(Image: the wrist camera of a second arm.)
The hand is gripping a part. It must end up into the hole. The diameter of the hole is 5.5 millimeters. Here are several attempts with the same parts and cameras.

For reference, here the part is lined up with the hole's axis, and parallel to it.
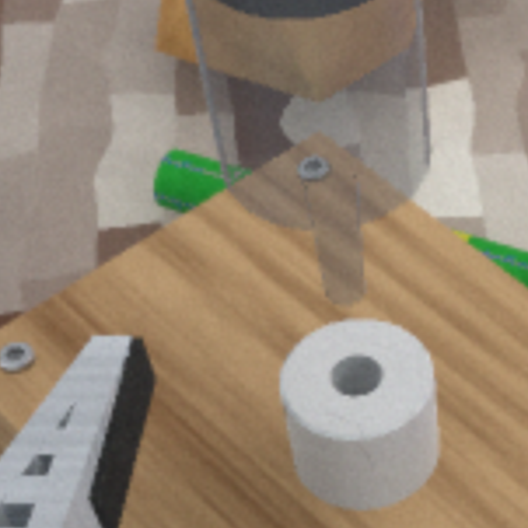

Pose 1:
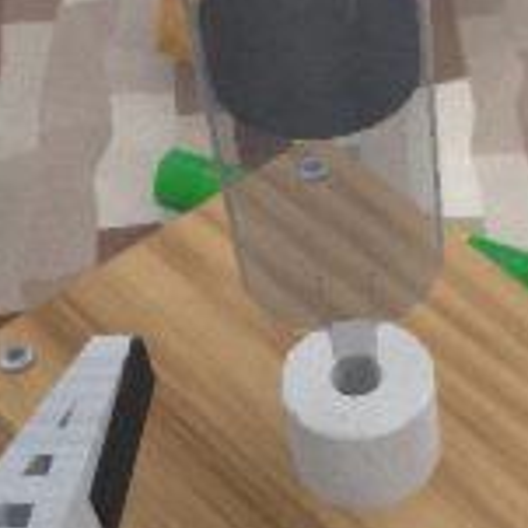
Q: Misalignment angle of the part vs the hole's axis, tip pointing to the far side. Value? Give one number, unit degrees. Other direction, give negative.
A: 0
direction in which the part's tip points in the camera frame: [-0.04, 0.63, 0.78]
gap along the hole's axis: 6.0 mm

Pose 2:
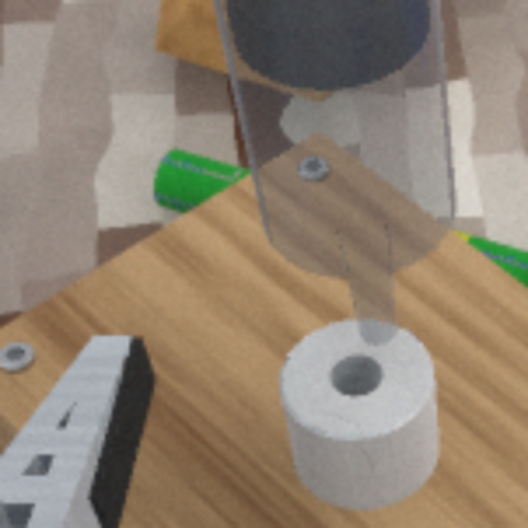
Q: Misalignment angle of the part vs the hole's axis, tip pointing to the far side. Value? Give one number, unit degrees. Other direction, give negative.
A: -1
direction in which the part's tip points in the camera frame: [-0.02, 0.63, 0.77]
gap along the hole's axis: 2.9 mm

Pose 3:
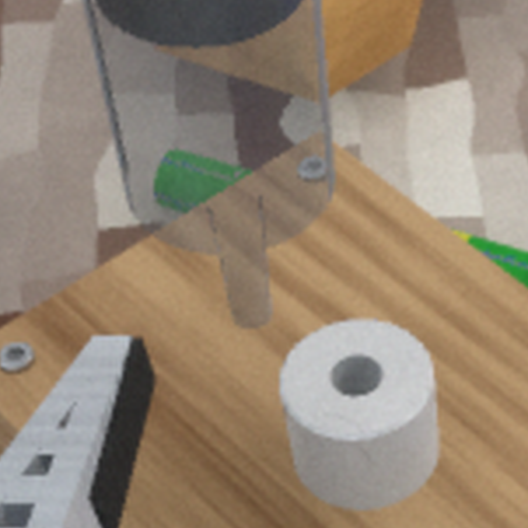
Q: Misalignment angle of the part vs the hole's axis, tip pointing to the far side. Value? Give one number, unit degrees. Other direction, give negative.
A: 0
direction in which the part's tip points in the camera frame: [-0.08, 0.64, 0.77]
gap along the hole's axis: 10.1 mm

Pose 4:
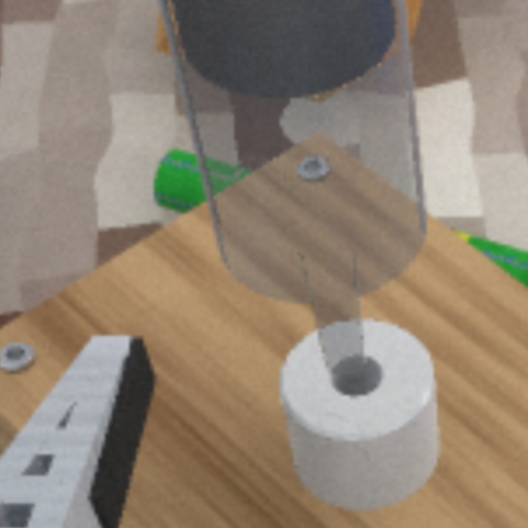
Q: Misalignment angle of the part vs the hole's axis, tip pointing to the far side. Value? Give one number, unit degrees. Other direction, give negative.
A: -2
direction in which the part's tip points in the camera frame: [-0.02, 0.65, 0.76]
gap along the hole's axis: 9.0 mm

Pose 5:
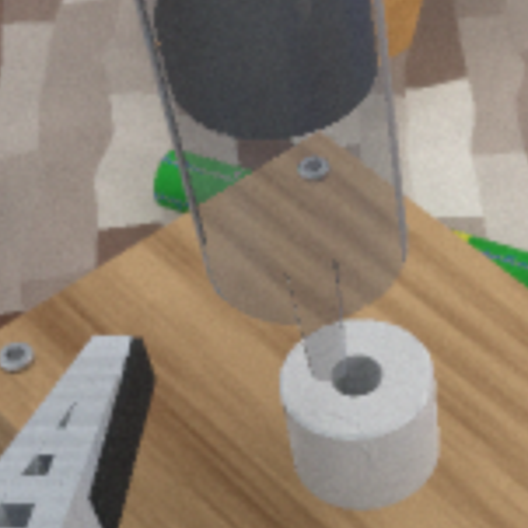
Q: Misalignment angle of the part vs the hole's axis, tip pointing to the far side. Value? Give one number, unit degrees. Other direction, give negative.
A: +1
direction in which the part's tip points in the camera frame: [-0.04, 0.60, 0.80]
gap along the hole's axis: 5.0 mm
